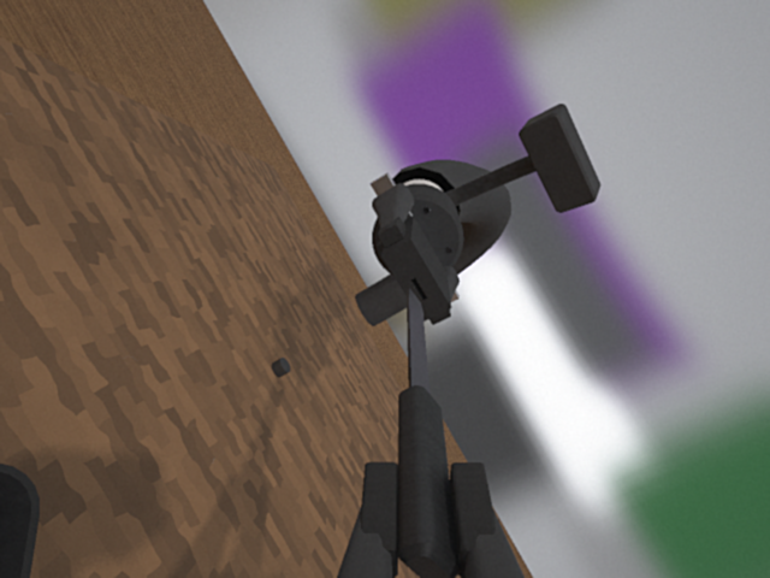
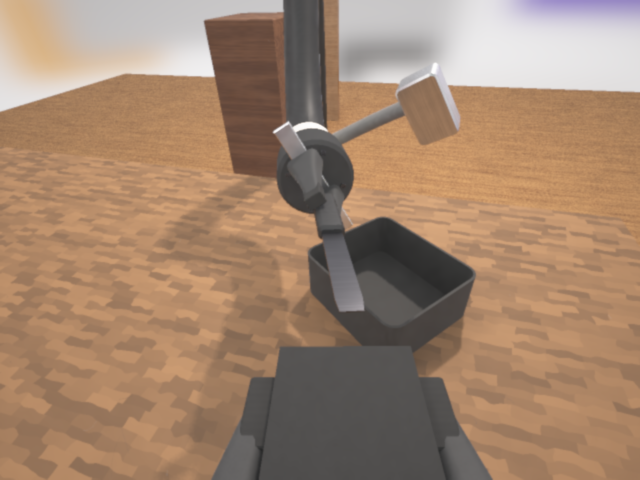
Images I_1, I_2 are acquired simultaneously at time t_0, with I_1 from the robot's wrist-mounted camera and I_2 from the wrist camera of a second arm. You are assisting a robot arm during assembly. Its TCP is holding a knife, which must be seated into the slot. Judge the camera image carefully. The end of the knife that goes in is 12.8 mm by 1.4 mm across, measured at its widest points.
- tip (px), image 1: (414, 295)
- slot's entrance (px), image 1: (419, 289)
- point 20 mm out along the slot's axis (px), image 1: (418, 304)
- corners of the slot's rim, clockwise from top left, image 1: (410, 280), (414, 278), (427, 298), (423, 300)
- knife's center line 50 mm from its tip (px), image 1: (417, 360)
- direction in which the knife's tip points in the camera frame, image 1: [0.03, -0.49, 0.87]
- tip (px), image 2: (351, 311)
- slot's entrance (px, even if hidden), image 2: (333, 366)
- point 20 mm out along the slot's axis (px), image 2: (332, 327)
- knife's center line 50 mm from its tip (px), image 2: (336, 251)
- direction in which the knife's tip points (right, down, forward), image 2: [0.09, 0.49, -0.87]
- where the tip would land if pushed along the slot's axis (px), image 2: (356, 361)
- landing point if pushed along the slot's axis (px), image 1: (415, 275)
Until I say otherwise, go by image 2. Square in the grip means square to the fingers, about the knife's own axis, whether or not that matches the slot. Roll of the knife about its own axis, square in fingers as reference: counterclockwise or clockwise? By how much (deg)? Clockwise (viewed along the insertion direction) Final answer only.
counterclockwise, 32 deg
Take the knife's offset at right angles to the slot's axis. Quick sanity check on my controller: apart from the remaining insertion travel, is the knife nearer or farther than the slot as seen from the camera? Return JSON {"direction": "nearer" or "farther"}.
{"direction": "nearer"}
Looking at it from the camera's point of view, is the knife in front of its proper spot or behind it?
front
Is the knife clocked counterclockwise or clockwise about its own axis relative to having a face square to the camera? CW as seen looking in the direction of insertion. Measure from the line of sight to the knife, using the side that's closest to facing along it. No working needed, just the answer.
counterclockwise
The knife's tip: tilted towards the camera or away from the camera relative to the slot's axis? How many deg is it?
0 deg
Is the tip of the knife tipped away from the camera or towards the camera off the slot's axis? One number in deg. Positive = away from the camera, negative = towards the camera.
0
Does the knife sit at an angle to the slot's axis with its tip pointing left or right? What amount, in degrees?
right, 7 deg
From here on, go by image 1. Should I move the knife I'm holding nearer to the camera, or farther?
I should move it farther.
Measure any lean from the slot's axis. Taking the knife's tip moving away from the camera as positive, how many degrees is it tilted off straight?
-6°
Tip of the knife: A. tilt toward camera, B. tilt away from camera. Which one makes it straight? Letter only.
B
